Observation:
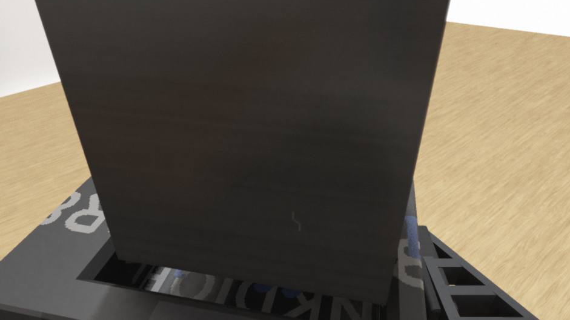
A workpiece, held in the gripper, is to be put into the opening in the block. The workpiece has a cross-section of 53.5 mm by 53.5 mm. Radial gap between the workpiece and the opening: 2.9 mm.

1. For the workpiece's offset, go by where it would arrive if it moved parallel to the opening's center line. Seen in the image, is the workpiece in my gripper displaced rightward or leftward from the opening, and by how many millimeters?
Rightward, 2.1 mm
